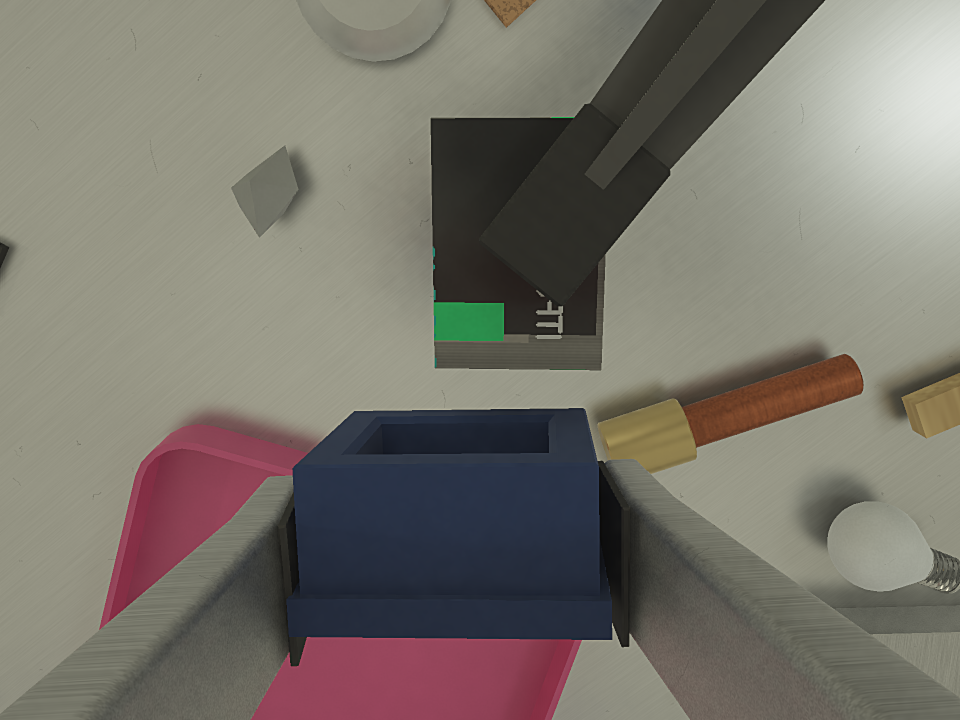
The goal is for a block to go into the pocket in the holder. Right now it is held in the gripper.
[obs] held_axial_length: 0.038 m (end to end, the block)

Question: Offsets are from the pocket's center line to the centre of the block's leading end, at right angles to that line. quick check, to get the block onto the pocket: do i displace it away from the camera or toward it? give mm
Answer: toward the camera, 12.3 mm
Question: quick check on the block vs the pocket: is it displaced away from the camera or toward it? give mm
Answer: away from the camera, 12.3 mm
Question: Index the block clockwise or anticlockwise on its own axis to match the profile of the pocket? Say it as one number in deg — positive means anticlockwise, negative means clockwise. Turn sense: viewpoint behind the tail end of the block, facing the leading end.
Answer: -1
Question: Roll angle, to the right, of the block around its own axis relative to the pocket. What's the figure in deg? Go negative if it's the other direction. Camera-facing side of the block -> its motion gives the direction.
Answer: 1
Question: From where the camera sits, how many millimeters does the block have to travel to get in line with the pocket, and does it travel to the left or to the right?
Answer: 10.2 mm, to the left
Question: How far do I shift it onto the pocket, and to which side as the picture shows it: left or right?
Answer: 10.2 mm to the left
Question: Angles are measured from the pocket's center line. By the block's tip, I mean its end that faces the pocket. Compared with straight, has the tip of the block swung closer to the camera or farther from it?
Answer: farther
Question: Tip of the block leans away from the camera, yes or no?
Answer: Yes
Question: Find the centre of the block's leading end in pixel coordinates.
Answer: (518, 353)
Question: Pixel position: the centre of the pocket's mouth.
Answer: (457, 432)
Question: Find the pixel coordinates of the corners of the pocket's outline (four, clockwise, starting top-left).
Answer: (381, 417), (548, 415), (549, 451), (350, 452)
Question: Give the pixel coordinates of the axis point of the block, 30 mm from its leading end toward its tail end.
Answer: (520, 169)
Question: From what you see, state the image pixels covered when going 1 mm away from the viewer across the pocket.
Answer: 1.5
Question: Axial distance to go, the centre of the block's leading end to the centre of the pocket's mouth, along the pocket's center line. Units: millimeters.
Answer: 10.4 mm
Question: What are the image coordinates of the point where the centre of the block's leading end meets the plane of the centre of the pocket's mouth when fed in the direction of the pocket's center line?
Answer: (519, 414)
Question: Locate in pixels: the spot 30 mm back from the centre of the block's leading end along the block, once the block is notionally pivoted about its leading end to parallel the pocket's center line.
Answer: (514, 170)
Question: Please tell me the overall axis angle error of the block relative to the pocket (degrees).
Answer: 7°
